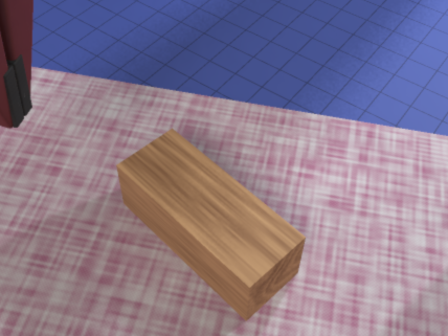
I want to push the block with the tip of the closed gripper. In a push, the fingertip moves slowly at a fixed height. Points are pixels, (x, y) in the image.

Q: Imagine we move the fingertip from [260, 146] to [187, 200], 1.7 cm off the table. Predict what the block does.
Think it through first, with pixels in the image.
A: In the image, it goes mostly left.
The center of mass is at [207, 219].
The push's line passes above the center of mass.
Pushing left, above the center of mass, turns it counterclockwise.
Answer: It slides, and turns counterclockwise by about 30° (seen from above).
